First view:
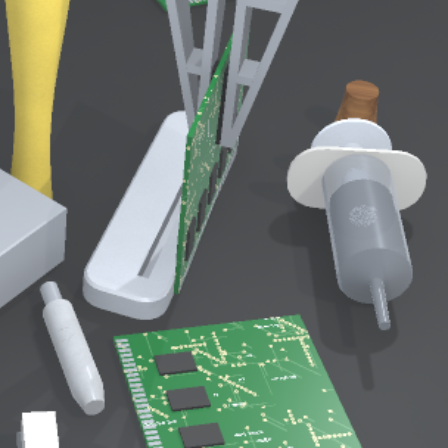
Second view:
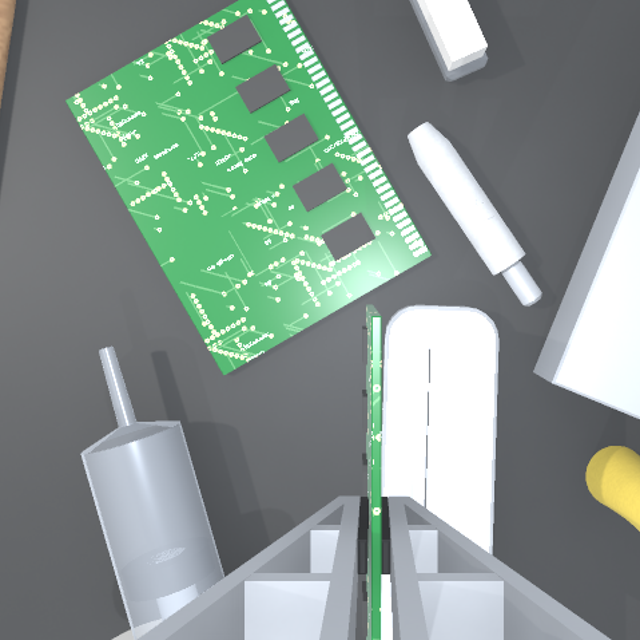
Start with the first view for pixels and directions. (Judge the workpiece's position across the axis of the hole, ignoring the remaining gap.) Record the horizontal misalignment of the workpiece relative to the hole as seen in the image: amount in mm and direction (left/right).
9.5 mm right

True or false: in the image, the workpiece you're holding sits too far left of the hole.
False

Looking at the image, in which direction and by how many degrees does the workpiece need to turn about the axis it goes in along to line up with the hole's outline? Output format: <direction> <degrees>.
clockwise 1.8

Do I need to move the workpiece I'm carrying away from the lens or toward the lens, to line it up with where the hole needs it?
I need to move it away from the lens.

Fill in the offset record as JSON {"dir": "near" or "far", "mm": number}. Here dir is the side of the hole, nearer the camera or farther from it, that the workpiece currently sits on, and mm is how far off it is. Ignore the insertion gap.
{"dir": "near", "mm": 13.3}

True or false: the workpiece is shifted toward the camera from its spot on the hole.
True
